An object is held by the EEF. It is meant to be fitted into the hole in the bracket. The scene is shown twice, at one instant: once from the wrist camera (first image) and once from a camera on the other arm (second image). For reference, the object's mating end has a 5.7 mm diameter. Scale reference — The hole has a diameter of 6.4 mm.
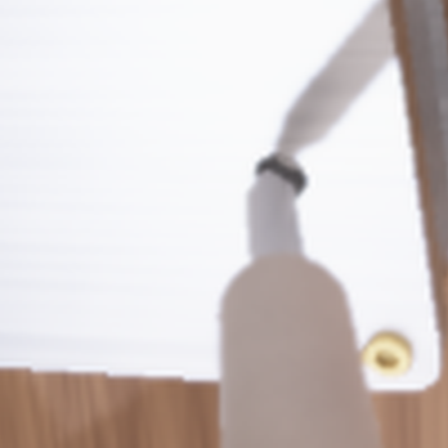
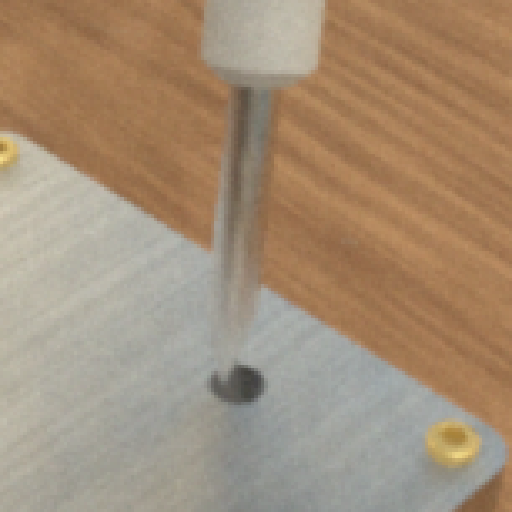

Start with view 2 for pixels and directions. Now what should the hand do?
Swing the object's back end 3° to the left and 22° nearer to the camera, pivoting on its leading end. Shift the object 1.5 mm to the right. Then slide it straight in.
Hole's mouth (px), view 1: [280, 177]
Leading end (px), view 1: [266, 173]
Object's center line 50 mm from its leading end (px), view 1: [293, 385]
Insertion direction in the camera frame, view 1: [0.31, -0.44, 0.84]
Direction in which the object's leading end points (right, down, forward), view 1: [0.03, -0.22, 0.98]
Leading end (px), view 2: [224, 383]
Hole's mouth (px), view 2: [237, 383]
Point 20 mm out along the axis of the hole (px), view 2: [245, 244]
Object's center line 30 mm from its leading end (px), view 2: [252, 121]
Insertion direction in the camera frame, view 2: [0.00, 0.78, 0.62]
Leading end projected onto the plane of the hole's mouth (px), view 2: [223, 386]
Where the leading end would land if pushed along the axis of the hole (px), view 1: [267, 170]

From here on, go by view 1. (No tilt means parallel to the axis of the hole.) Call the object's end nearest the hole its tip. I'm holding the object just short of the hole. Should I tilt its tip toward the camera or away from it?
Toward the camera.

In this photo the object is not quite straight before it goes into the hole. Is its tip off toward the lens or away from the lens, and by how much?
Away from the lens, 19°
